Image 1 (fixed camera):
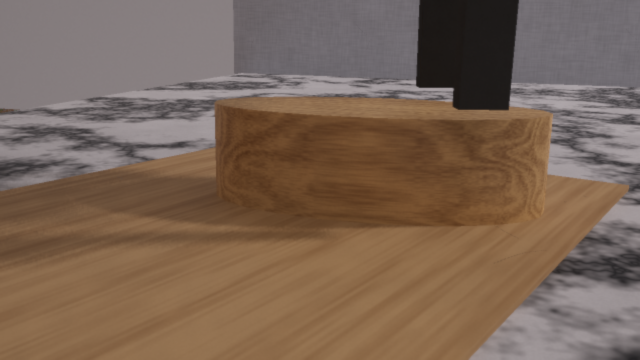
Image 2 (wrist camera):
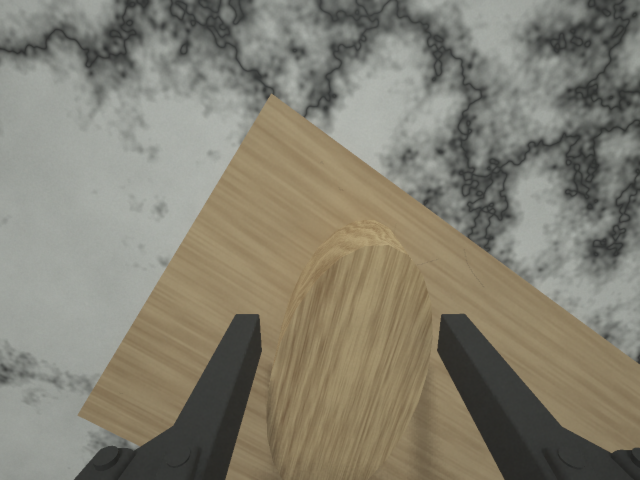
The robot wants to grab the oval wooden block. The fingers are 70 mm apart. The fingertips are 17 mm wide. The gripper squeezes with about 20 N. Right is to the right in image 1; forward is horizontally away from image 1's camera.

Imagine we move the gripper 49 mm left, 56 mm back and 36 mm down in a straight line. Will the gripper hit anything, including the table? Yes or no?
Yes
